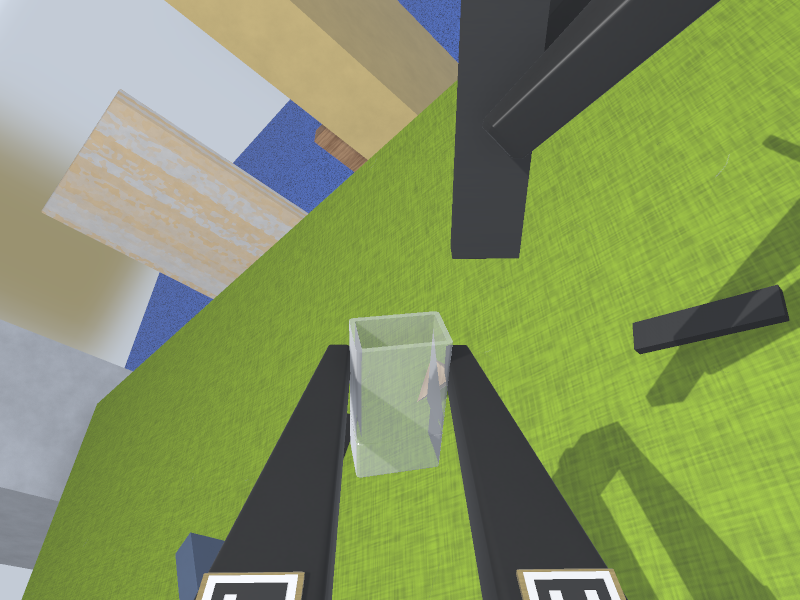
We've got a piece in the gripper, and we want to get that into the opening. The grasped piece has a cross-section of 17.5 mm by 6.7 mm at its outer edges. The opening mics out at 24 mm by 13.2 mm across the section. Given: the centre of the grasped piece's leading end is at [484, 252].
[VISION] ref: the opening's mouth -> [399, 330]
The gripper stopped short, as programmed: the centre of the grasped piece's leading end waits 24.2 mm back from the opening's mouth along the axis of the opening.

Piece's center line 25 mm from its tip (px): [491, 162]
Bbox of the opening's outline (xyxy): [354, 314, 446, 348]
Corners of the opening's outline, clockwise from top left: [354, 321], [434, 314], [446, 340], [361, 348]
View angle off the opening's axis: 54 deg
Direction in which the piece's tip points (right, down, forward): [0.01, 0.83, 0.55]
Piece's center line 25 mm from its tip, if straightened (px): [496, 162]
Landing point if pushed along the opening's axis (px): [473, 326]

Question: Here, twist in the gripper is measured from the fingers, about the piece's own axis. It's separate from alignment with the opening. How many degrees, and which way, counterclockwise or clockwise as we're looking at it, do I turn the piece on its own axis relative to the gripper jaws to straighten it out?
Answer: 12 degrees counterclockwise

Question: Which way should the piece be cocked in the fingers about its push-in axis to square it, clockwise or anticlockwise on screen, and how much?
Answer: anticlockwise, 12°

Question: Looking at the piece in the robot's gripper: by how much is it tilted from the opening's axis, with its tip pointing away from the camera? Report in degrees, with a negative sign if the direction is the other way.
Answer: 1

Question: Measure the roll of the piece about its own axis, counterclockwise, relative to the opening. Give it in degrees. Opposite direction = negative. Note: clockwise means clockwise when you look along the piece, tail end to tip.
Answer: -12

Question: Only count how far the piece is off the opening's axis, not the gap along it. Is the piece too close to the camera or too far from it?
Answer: Too far

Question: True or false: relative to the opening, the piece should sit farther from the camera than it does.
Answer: False

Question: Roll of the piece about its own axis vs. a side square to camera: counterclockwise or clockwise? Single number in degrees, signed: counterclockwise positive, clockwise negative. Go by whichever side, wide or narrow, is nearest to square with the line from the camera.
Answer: 9

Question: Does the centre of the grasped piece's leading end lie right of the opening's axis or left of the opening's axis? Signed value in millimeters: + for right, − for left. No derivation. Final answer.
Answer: 21

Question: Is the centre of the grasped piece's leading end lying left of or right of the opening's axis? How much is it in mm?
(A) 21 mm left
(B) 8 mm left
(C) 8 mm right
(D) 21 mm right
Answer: D
